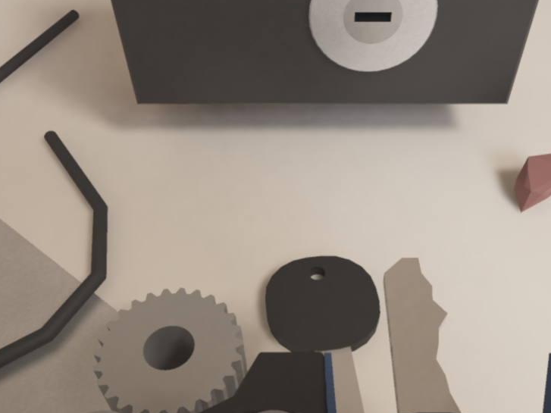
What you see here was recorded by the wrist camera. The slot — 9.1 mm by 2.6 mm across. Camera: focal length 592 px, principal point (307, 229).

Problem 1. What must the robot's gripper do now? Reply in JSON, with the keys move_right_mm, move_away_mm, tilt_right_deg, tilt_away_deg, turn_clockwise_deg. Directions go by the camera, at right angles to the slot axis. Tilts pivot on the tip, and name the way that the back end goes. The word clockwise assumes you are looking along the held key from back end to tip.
{"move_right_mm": 0.0, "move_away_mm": 0.2, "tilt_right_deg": 0, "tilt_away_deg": 0, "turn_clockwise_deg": 0}

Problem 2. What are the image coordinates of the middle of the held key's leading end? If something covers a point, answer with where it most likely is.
(409, 261)

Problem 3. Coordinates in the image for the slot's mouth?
(372, 17)

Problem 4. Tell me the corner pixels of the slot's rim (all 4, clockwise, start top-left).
(354, 12), (391, 12), (390, 21), (354, 21)

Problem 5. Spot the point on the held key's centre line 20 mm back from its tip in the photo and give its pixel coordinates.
(426, 377)

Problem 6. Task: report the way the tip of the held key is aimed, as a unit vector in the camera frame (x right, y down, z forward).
[0.00, -0.74, 0.67]

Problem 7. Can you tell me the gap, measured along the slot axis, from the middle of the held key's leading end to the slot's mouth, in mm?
77.6 mm

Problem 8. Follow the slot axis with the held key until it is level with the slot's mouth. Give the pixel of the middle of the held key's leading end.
(372, 16)
